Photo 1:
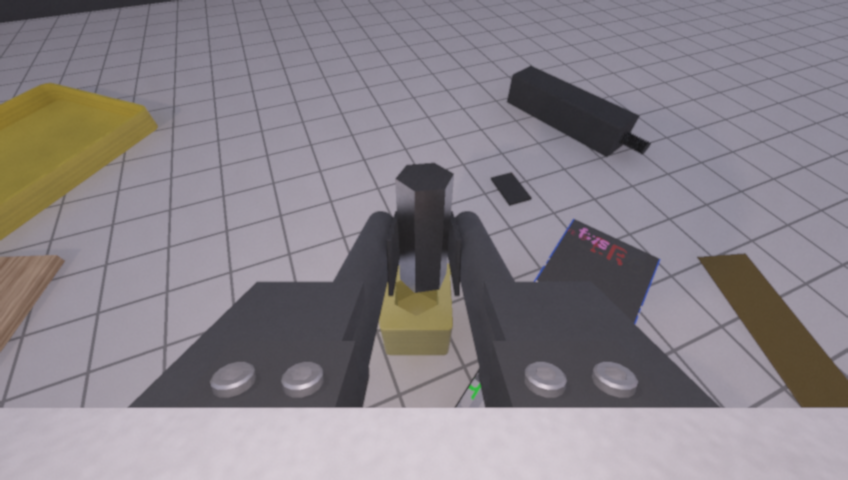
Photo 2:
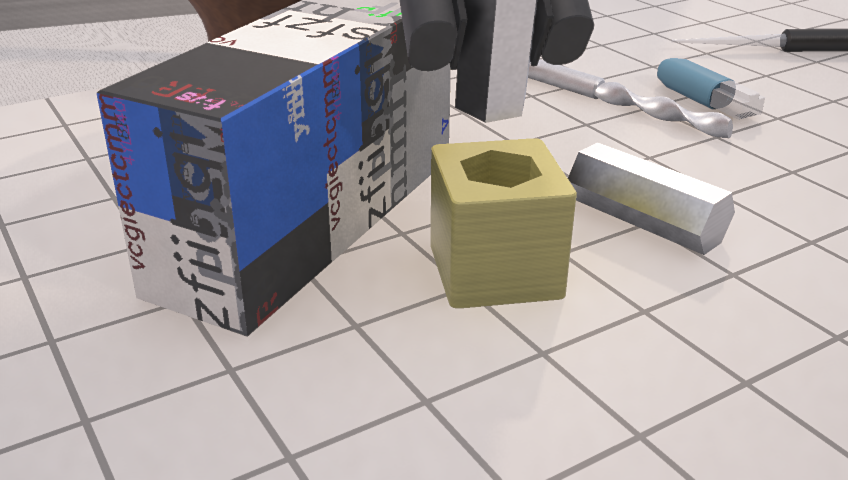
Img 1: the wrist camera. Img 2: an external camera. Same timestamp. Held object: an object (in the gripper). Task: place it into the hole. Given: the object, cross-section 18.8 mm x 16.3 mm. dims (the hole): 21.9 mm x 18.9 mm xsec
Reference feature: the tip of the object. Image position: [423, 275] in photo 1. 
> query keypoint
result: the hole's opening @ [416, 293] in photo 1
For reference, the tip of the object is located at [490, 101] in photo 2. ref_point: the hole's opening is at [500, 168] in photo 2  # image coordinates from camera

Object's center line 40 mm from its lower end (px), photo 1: [424, 190]
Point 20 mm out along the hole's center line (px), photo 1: [416, 268]
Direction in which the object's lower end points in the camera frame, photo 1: [-0.01, 0.76, 0.65]
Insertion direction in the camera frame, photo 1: [0.00, 0.61, 0.79]
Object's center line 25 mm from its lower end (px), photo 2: [499, 7]
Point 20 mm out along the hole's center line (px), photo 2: [504, 93]
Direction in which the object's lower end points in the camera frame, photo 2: [-0.03, 0.74, 0.67]
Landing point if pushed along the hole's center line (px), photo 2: [487, 165]
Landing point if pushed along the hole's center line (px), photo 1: [423, 297]
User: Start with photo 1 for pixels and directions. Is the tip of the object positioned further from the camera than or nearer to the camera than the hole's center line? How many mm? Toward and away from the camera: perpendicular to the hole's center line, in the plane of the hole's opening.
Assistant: Nearer, 2 mm
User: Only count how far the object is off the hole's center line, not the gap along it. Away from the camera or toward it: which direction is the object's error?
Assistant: Toward the camera.
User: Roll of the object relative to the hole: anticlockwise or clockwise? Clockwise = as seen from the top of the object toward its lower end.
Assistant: Clockwise
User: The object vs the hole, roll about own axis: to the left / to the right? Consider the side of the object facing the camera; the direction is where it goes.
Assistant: Left
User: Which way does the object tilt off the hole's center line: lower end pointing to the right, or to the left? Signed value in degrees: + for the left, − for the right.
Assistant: +1
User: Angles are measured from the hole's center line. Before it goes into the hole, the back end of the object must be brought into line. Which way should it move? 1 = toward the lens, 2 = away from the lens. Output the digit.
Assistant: 1
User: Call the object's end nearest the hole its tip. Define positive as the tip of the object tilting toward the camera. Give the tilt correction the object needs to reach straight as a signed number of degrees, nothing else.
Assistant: -11
